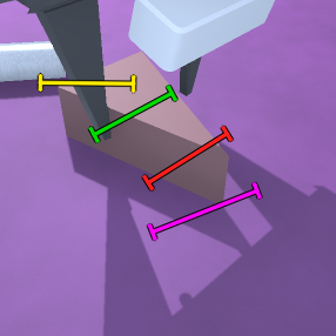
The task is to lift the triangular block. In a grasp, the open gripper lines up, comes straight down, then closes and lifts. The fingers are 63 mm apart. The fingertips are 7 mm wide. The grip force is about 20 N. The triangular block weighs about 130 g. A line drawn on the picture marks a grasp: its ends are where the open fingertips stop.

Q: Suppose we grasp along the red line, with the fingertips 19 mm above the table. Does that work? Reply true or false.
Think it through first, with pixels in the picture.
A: Open fingertips: (148, 182) and (226, 133)
Way in: clear.
The fingers overlap it by 19 mm from their tips.
Width at the pads: 17 mm
Once gripped, the pads press on it about 15° from head-on.
Weight: about 130 g
Center of mass: (139, 119), 46 mm horizontally from the middle of where it's gripped
The pads can hold that.
Answer: true
